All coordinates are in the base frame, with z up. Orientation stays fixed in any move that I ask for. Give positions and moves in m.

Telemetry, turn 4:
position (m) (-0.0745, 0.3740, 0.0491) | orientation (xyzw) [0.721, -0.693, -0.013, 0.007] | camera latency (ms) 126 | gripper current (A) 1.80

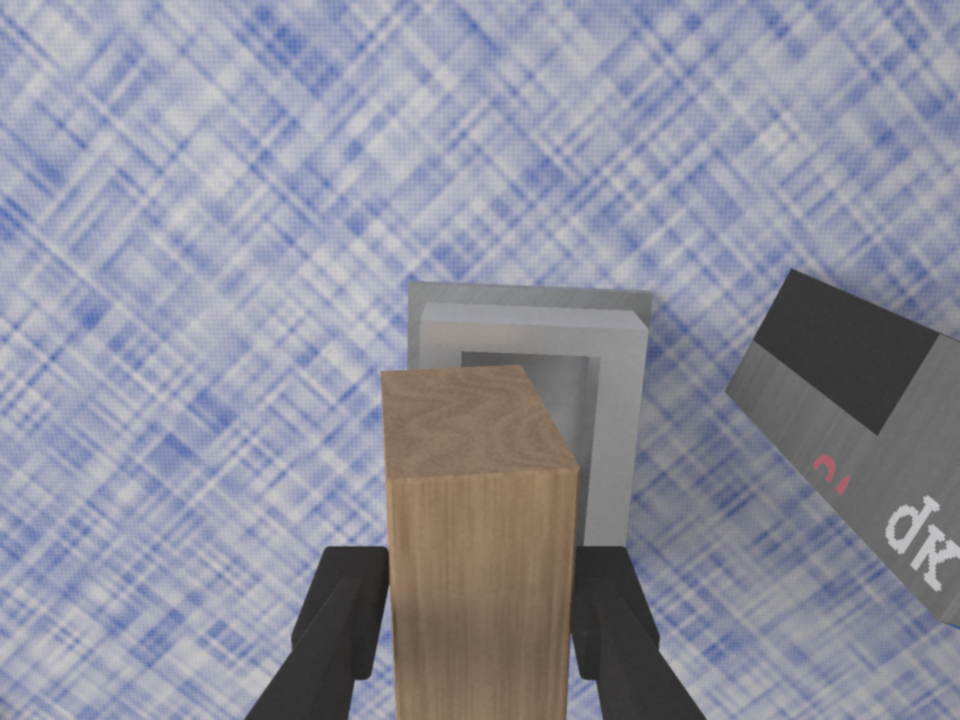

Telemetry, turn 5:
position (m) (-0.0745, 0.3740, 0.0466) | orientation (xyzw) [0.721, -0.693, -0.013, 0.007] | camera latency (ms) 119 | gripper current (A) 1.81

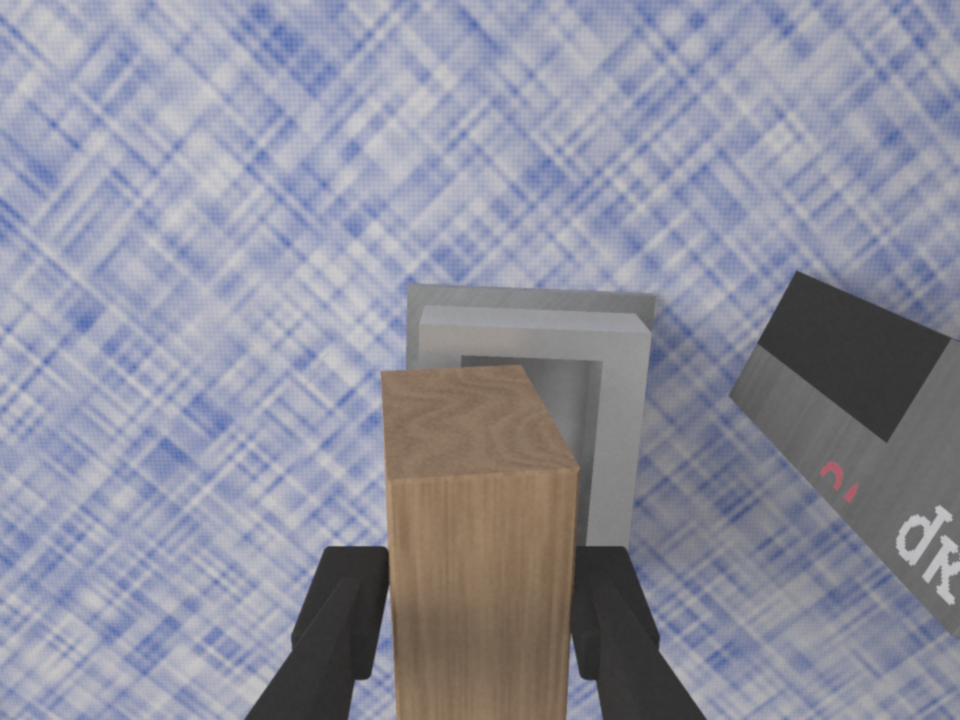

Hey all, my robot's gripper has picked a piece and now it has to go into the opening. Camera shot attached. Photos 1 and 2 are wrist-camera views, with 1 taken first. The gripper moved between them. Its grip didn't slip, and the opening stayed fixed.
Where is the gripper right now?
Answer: (-0.0745, 0.3740, 0.0466)
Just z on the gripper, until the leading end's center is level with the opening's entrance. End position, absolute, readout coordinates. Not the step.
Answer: (-0.0745, 0.3740, 0.0421)
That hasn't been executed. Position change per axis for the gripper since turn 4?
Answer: (0.0000, 0.0000, -0.0025)
